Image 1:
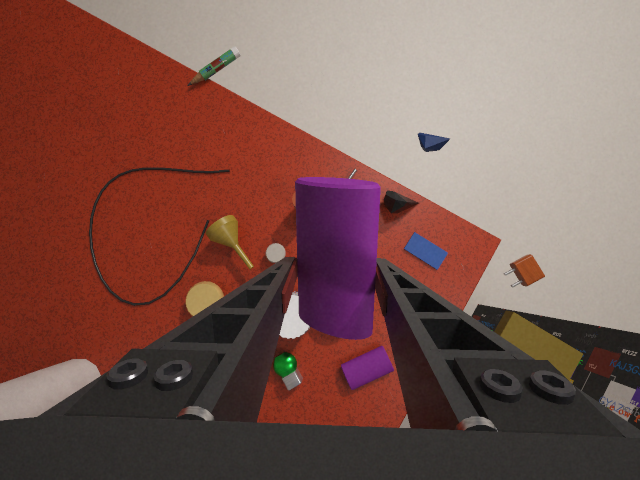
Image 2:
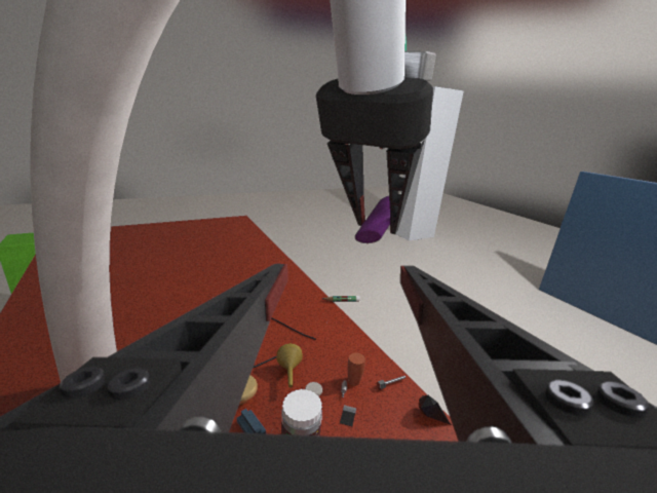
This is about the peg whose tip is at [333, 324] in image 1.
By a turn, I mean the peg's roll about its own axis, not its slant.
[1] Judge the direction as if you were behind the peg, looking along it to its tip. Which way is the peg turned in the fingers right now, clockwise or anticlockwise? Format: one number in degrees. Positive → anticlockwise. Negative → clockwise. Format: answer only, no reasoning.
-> -30
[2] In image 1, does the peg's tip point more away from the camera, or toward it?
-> Away
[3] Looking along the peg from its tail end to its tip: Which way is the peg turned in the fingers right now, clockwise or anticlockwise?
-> Clockwise
